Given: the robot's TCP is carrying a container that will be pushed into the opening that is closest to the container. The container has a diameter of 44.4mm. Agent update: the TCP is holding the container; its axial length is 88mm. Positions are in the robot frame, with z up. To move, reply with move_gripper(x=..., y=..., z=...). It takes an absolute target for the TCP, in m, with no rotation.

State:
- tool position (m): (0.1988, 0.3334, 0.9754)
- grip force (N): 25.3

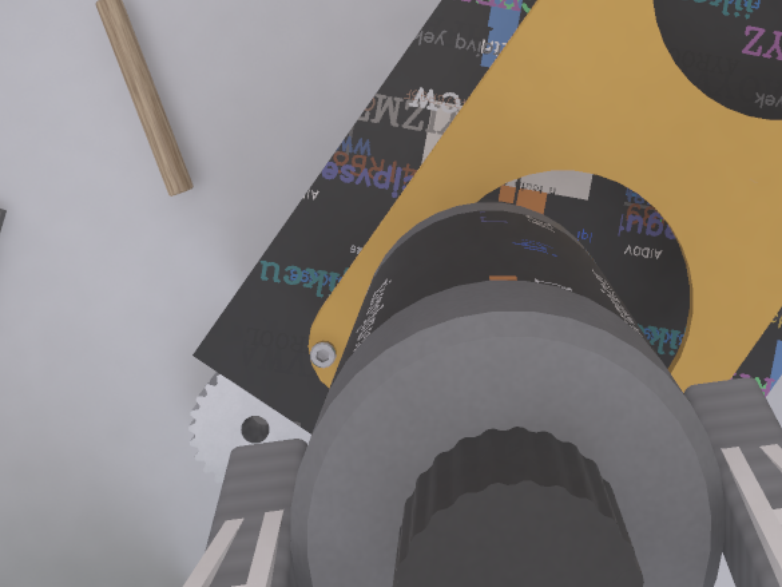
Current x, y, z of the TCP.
(0.1988, 0.3334, 0.9754)
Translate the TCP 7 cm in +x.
move_gripper(x=0.2688, y=0.3334, z=0.9754)
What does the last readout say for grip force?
25.3 N
